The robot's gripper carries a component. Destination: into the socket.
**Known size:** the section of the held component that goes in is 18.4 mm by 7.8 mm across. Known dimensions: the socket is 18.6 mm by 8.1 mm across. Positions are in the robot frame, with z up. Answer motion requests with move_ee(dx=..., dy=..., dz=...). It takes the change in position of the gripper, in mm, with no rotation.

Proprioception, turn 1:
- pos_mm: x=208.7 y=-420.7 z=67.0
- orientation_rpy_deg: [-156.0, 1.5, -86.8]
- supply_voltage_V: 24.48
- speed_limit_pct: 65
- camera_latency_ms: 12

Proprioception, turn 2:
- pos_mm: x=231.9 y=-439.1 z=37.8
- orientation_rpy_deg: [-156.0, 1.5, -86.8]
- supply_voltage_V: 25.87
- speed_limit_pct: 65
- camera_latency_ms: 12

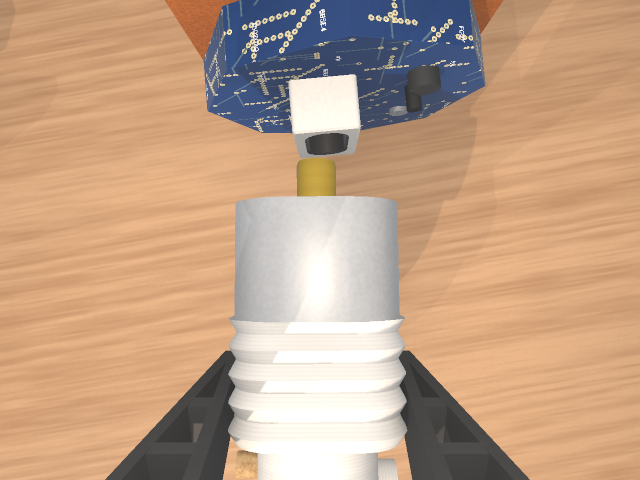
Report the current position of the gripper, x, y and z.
x=231.9 y=-439.1 z=37.8
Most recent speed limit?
65%
